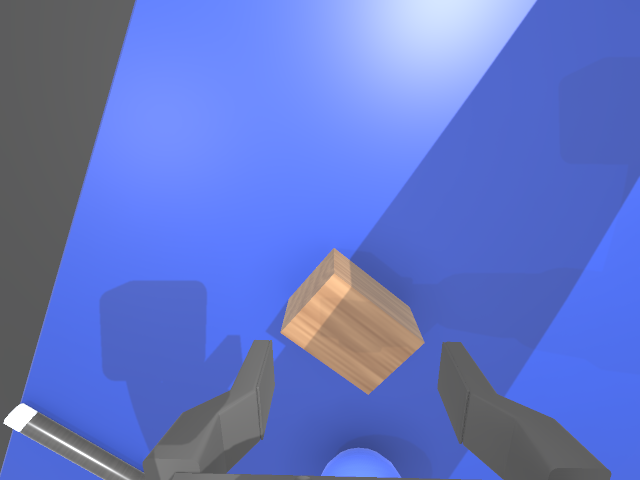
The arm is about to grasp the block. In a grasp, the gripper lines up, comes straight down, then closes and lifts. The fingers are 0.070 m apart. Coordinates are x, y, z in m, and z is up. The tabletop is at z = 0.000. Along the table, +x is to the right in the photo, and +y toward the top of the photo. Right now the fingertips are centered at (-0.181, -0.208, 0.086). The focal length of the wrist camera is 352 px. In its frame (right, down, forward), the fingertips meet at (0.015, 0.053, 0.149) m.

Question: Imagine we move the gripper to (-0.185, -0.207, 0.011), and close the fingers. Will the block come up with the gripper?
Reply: No

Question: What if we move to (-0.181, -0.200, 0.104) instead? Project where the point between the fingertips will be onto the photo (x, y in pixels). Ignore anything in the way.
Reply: (359, 378)

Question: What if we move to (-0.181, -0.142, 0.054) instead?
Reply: (356, 196)

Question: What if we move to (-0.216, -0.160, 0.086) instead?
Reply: (266, 259)

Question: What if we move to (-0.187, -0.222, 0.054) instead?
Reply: (338, 346)

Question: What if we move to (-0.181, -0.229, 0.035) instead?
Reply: (348, 337)

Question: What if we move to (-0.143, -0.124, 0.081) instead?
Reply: (467, 160)

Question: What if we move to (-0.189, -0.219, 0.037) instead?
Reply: (335, 323)

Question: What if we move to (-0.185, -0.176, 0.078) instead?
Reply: (346, 288)
